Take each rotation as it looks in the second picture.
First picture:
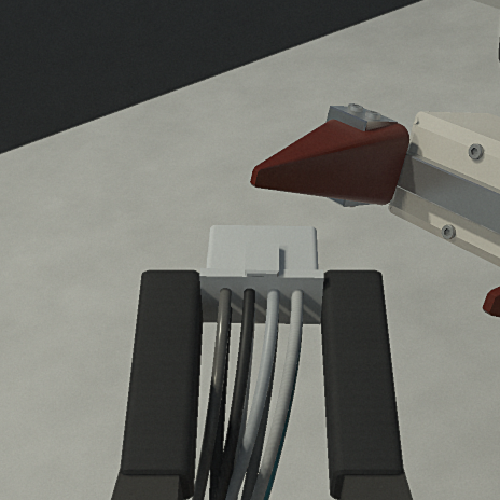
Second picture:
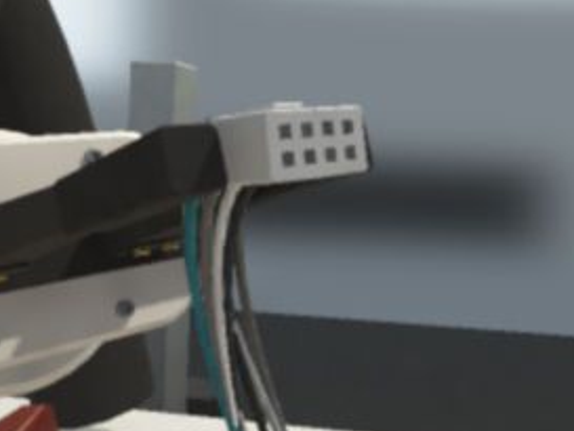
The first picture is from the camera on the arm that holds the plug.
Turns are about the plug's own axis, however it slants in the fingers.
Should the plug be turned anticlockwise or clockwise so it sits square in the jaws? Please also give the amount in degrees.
0 degrees
